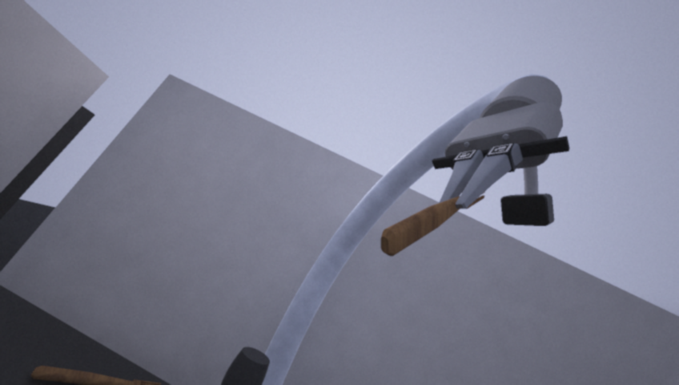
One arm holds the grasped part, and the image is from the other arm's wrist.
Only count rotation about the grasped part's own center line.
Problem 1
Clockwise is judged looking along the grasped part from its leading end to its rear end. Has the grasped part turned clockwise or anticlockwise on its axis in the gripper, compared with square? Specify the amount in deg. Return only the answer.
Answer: Clockwise, 13°
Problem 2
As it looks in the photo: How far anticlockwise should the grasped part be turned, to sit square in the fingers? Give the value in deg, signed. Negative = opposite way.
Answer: 13
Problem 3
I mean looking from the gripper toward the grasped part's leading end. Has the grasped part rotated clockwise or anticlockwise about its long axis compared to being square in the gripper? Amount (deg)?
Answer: Anticlockwise, 13°
